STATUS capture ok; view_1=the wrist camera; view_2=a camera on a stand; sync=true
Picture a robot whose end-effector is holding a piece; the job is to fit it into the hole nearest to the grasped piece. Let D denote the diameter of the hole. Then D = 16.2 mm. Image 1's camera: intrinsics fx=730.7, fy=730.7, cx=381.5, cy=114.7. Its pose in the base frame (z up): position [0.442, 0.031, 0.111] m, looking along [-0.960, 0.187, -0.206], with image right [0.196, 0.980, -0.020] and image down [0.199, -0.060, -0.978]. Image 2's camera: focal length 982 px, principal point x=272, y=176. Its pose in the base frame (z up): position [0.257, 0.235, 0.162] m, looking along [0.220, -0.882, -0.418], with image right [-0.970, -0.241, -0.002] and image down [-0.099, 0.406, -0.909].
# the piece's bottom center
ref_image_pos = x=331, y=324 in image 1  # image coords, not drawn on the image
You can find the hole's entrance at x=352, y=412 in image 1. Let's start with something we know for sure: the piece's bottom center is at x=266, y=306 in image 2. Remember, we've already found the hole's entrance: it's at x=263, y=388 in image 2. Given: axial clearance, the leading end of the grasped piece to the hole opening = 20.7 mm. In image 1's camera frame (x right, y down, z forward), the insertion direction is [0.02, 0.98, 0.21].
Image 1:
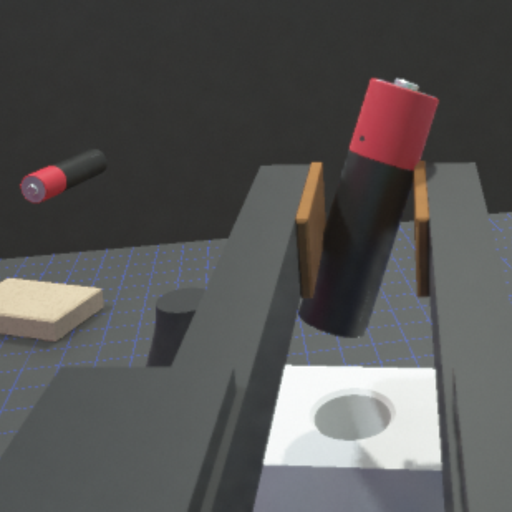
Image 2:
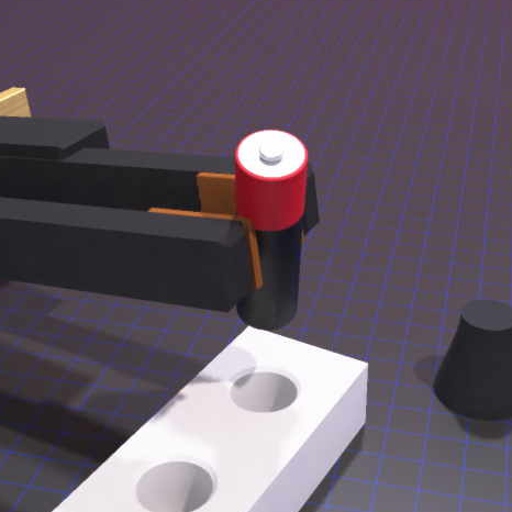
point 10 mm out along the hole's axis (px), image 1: x=351, y=369
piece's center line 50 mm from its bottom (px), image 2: x=271, y=153
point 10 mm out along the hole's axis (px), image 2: x=263, y=353
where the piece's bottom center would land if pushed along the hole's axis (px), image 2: x=267, y=379
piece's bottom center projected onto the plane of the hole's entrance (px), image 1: x=334, y=415

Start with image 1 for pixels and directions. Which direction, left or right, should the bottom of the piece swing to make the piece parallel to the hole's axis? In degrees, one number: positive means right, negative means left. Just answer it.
+19

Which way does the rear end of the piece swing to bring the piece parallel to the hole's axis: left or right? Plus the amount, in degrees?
left, 19°

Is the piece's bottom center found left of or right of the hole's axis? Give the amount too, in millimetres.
left, 4 mm

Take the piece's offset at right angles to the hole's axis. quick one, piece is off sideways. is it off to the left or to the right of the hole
to the left

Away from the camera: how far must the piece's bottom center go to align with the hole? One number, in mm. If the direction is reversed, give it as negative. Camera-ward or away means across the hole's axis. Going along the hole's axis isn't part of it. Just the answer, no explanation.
+1

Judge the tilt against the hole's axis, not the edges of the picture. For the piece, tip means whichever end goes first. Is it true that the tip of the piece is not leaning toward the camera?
No
